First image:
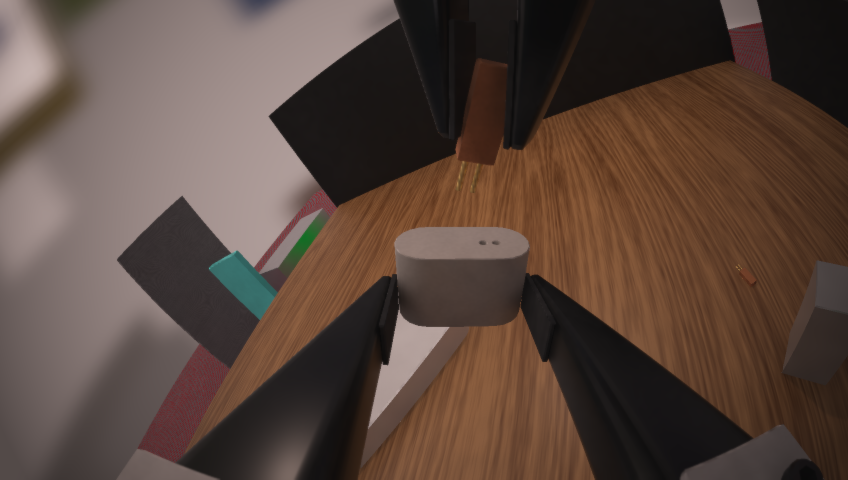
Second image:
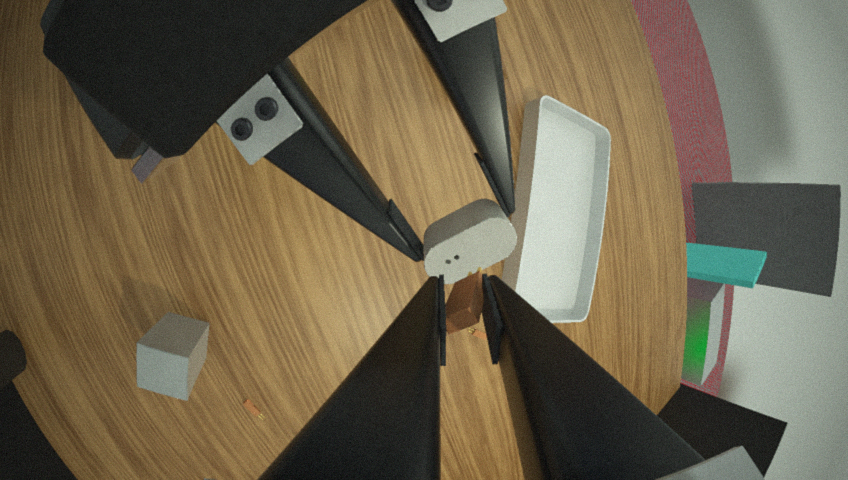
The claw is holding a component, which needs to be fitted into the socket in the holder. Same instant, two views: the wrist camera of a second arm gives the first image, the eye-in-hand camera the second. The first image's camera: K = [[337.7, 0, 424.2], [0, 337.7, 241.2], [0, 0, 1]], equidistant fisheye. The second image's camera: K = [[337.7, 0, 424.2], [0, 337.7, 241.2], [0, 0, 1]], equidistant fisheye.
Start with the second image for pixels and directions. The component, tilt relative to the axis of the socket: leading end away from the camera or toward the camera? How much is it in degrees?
away, 10 deg
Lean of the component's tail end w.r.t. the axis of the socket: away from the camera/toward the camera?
toward
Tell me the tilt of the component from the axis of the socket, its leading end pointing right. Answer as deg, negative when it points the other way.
+14
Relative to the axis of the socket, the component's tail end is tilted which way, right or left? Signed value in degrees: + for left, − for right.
+14
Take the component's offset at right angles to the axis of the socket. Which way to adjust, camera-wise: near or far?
Far.
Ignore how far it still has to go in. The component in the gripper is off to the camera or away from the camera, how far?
To the camera, 1.4 mm.
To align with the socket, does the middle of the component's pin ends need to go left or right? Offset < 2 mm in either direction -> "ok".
left
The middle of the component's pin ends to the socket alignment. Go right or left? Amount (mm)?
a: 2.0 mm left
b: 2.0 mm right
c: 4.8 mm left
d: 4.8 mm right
c
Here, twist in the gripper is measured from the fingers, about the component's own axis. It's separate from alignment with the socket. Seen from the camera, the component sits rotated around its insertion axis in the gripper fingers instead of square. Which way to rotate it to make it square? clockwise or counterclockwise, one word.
clockwise
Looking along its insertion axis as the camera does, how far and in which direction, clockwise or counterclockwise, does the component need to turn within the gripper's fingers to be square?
It needs to turn 31° clockwise in the fingers.
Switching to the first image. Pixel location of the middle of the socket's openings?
[489, 242]
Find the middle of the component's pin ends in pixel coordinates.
[465, 190]
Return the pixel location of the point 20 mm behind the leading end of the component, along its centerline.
[494, 80]
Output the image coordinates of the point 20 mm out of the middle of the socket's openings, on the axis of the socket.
[496, 137]
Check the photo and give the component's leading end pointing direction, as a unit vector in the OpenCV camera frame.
[-0.16, 0.73, 0.67]
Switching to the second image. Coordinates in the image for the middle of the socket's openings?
[452, 259]
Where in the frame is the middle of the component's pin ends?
[474, 271]
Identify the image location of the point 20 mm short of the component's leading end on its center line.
[461, 314]
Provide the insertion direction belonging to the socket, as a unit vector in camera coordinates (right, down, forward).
[-0.01, -0.42, 0.91]
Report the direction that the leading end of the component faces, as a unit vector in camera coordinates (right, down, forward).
[0.26, -0.31, 0.92]
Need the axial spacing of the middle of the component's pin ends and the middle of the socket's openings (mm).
10.5 mm
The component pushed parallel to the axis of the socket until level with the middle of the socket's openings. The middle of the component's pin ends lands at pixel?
[469, 250]
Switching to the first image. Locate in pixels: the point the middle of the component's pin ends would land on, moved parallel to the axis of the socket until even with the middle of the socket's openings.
[463, 243]
